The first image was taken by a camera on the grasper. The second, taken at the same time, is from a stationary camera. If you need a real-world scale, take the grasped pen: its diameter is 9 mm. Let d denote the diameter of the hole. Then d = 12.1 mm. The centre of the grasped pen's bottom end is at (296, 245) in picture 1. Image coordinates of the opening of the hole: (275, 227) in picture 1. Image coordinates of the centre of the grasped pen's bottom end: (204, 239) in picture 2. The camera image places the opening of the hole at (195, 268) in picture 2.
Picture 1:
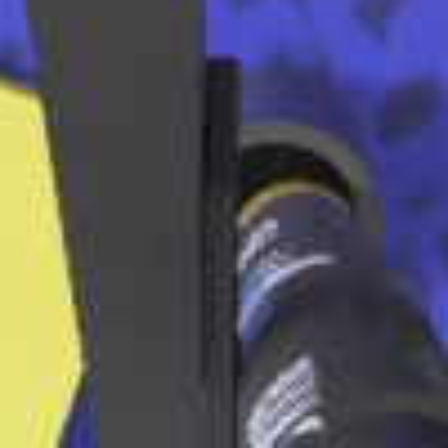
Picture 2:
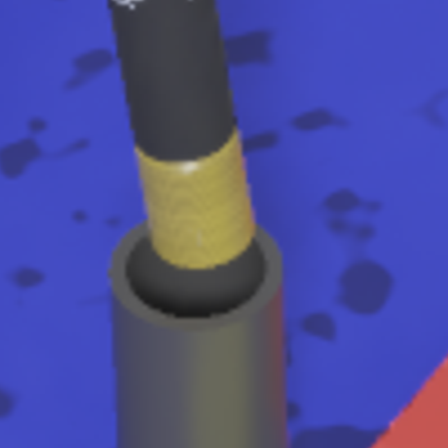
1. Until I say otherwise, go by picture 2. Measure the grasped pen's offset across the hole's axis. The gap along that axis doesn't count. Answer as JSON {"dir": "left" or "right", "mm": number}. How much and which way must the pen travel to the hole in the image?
{"dir": "left", "mm": 0.8}

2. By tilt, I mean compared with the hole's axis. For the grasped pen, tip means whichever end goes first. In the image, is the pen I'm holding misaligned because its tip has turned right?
Yes

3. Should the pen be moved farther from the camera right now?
No

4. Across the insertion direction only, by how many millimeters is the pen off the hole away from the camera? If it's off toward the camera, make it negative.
+1.6 mm

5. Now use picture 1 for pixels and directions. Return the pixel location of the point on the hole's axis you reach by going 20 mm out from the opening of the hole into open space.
(276, 279)

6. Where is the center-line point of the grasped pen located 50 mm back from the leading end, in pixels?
(320, 316)

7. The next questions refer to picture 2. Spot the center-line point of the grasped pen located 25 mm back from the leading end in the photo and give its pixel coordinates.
(166, 26)

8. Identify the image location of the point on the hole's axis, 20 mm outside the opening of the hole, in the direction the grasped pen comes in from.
(189, 98)

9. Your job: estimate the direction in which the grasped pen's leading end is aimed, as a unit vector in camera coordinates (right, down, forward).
[0.10, 0.76, 0.64]

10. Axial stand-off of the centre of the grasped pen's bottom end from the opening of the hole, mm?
1.9 mm

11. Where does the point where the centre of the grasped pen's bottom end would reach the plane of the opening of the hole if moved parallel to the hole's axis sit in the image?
(204, 255)

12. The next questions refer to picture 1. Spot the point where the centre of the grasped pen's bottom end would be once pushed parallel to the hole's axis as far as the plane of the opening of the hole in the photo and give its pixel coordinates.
(296, 240)

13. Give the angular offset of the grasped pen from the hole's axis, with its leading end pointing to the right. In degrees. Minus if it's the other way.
-0.8

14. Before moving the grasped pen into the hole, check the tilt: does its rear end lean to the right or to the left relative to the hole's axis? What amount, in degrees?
right, 0.8°
